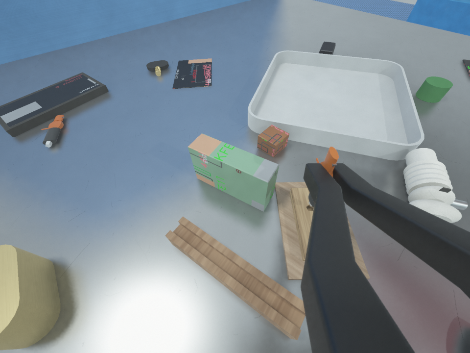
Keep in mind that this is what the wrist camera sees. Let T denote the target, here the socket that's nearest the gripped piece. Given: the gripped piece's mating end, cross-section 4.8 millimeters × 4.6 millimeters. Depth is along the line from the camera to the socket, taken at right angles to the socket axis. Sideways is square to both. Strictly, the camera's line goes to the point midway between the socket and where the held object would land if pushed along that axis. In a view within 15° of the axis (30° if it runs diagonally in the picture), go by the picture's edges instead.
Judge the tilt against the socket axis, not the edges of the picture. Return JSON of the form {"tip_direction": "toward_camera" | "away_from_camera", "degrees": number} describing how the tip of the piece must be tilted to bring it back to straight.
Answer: {"tip_direction": "toward_camera", "degrees": 3}

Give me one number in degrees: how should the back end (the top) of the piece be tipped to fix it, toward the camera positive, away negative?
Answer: -3°

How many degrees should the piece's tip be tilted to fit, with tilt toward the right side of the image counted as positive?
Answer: -2°

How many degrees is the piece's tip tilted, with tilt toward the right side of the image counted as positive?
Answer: 2°
